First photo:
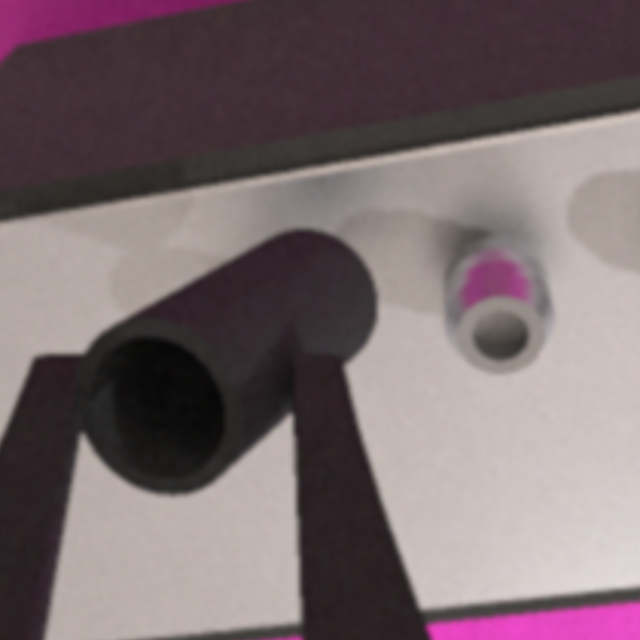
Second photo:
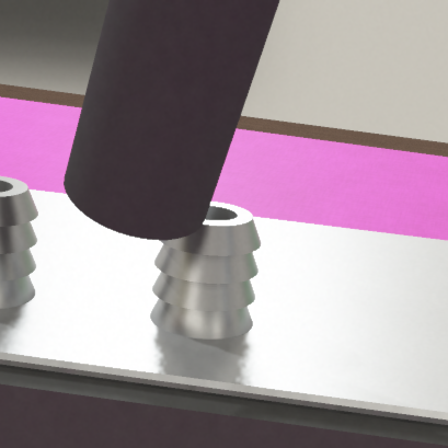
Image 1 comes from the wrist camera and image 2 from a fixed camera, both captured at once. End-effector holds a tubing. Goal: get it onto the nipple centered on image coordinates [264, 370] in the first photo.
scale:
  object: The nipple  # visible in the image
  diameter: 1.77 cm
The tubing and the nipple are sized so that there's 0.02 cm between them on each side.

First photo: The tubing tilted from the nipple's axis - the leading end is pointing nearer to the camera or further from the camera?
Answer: further

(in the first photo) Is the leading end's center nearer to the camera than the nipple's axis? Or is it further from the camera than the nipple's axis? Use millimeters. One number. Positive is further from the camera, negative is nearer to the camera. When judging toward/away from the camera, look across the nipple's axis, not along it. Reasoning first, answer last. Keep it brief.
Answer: The first photo: leading end at [308, 300], nipple at [264, 370]
The second photo: leading end at [135, 198], nipple at [211, 213]
Let g be the gap along the axis, d the offset away from the first photo's camera, and s the offset to the right in the first photo
s ≈ 4.7 mm
In the first photo it looks -12.0 mm out along the axis: 0.49 g + 0.87 d - 0.02 s = -12.0
In the second photo it looks 1.2 mm out along the axis: 0.96 g + 0.24 d + 0.13 s = 1.2
Solving: g = 4.7 mm, d = -16.3 mm
Answer: -16.3

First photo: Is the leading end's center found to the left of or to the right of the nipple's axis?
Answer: right
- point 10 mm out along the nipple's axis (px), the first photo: [257, 401]
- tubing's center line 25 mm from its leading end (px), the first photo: [245, 344]
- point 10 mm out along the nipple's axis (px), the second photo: [216, 153]
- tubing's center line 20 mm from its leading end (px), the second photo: [169, 84]
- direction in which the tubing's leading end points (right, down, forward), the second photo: [-0.28, 0.77, 0.57]
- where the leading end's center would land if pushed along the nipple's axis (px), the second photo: [133, 227]
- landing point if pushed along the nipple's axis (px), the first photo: [311, 286]
